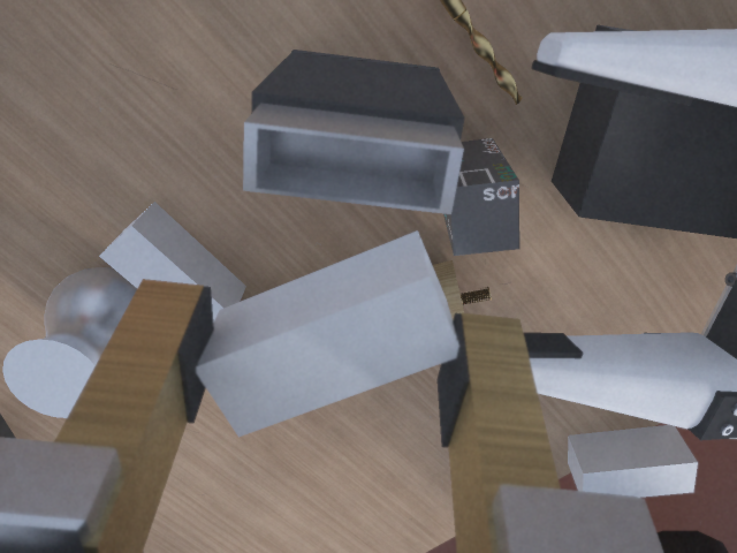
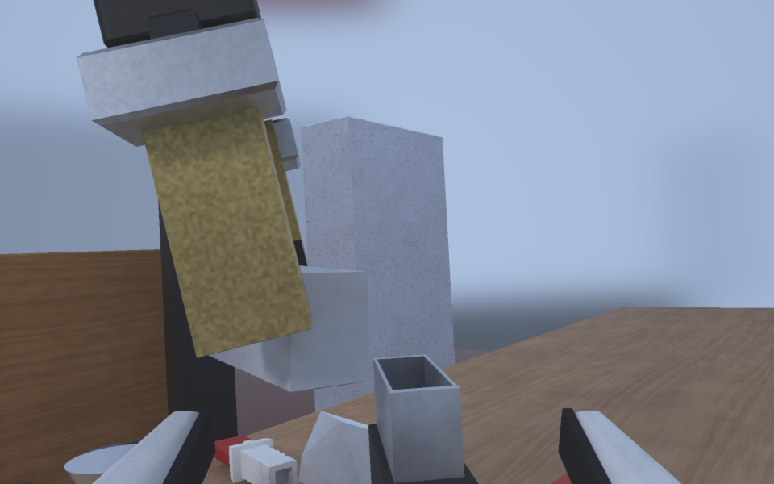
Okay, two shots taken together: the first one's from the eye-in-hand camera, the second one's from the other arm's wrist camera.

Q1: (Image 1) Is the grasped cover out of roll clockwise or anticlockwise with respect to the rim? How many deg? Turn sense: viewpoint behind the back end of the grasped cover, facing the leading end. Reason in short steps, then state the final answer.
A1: Across its leading end, its midline runs from (238, 340) to (432, 265)
Matched to the rim, that would run from (226, 294) to (437, 313)
So it's rolled about 30° anticlockwise
Answer: 30 deg anticlockwise
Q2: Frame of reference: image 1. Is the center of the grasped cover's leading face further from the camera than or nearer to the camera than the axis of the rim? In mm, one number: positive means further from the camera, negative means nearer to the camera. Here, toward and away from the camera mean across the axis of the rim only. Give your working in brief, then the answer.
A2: Image 1: leading end at (333, 304), rim at (351, 170)
Image 2: leading end at (279, 367), rim at (410, 370)
Let g be the gap along the axis, d the offset away from image 1's camera, and s the offset to the right in image 1
s ≈ 0.2 mm
In image 1 it looks 33.2 mm out along the axis: 0.31 g + 0.95 d = 33.2
In image 2 it looks 2.5 mm out along the axis: 0.98 g - 0.02 d - 0.18 s = 2.5
Solving: g = 3.3 mm, d = 33.9 mm
Answer: +33.9
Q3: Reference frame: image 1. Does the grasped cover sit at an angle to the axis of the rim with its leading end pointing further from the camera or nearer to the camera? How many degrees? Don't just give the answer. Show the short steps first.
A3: If it were straight, the grasped cover would be seen about 31° from end-on
It's seen about 28° from end-on
Its back end leans 31 - 28 = 3° nearer to the camera, so its leading end points further from the camera
Answer: 3 deg further
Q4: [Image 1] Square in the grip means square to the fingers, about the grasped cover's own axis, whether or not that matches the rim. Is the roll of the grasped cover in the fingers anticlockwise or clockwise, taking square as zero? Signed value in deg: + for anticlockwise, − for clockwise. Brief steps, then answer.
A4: Across its leading end, its midline runs from (238, 340) to (432, 265)
Square in the fingers, that would run from (226, 294) to (437, 313)
So it's rolled about 30° anticlockwise
Answer: +30
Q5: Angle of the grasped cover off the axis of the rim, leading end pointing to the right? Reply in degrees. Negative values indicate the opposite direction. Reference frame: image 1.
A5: -1
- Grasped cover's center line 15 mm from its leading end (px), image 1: (330, 335)
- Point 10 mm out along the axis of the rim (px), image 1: (349, 184)
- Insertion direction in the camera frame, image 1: [0.01, -0.46, 0.89]
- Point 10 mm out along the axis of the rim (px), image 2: (408, 332)
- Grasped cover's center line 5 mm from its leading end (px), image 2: (279, 347)
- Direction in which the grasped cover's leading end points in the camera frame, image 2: [-0.01, 1.00, 0.00]
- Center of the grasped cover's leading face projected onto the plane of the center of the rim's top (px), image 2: (280, 379)
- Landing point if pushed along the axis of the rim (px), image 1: (334, 297)
